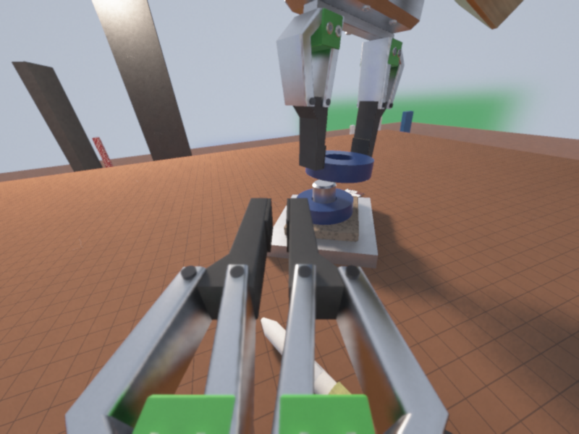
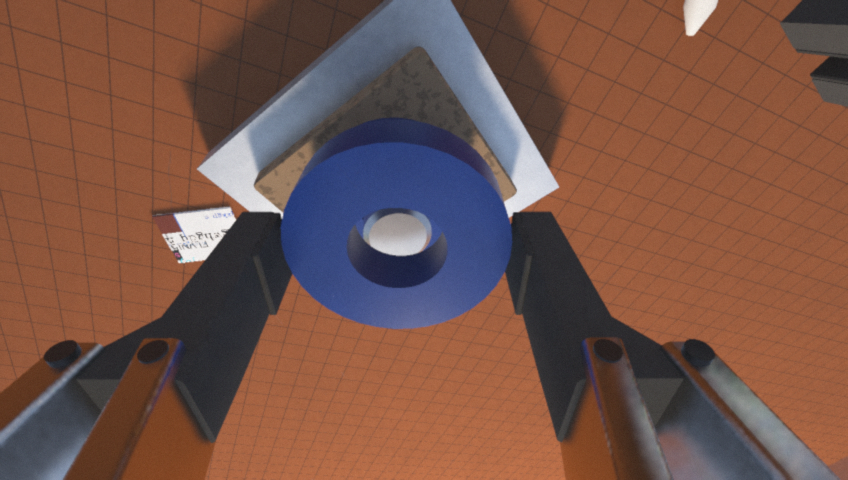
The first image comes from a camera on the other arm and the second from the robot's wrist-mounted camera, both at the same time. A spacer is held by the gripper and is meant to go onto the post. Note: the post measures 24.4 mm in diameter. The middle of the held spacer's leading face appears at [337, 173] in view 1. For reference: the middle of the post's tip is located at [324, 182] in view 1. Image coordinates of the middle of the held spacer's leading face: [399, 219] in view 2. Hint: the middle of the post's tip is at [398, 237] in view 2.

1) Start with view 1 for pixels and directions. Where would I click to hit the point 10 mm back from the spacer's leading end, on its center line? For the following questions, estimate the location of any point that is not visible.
[338, 162]
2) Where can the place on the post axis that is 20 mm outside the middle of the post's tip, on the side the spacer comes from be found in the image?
[324, 163]
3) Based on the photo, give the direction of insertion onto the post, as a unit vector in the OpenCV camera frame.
[0.07, 0.88, 0.48]
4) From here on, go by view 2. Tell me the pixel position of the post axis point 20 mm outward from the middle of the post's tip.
[401, 276]
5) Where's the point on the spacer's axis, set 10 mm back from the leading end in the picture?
[398, 239]
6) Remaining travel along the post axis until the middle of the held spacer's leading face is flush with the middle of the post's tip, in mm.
14.0 mm
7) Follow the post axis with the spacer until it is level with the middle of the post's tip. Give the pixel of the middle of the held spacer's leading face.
[397, 195]
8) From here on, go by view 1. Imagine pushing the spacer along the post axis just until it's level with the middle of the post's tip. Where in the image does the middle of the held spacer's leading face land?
[337, 186]
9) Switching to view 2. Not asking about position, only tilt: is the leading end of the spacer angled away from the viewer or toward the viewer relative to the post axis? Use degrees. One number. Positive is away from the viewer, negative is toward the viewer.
2
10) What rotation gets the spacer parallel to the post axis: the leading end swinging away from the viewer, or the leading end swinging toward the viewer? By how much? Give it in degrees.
2 degrees toward
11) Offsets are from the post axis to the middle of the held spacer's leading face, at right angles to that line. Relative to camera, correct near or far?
Far
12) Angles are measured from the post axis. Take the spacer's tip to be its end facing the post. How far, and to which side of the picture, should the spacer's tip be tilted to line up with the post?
6° to the left
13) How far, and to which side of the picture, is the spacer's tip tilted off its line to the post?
6° to the right
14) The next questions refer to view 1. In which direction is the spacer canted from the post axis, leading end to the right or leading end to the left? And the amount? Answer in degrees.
5 degrees left
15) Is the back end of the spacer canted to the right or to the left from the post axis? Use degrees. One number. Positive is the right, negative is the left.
5
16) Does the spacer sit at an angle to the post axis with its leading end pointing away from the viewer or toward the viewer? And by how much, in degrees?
3 degrees toward
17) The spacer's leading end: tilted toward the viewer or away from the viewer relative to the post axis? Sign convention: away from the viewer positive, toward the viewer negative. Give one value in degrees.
-3
